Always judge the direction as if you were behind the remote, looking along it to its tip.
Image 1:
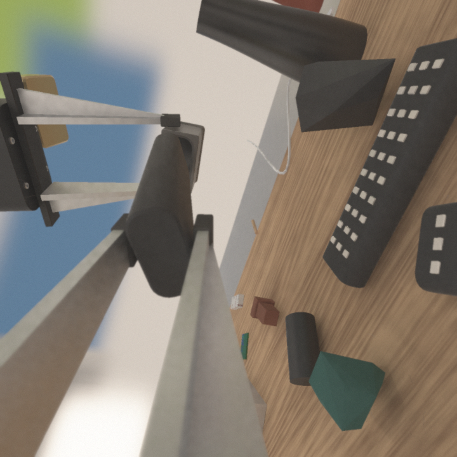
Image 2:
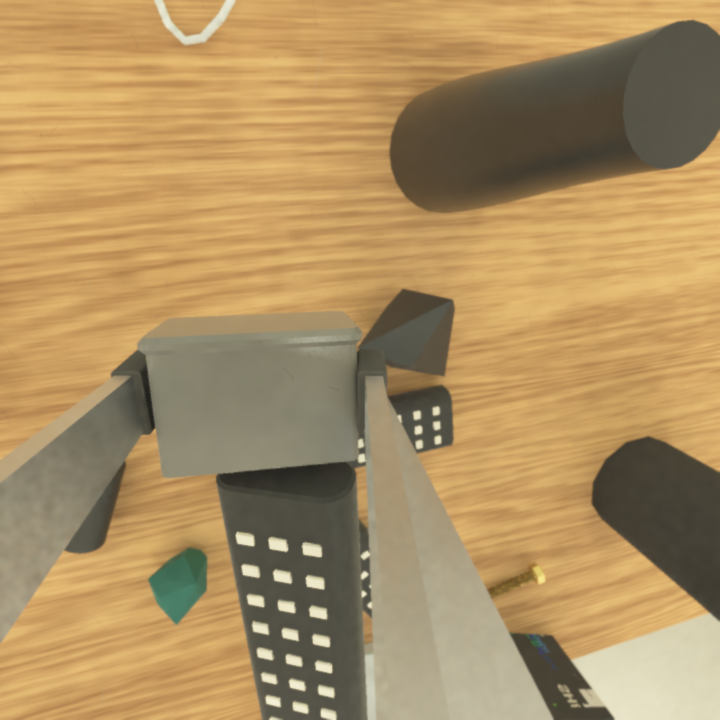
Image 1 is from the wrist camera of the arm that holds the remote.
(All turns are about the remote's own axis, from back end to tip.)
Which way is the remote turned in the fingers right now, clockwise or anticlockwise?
Anticlockwise

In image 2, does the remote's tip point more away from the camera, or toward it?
Toward

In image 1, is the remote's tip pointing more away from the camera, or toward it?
Away
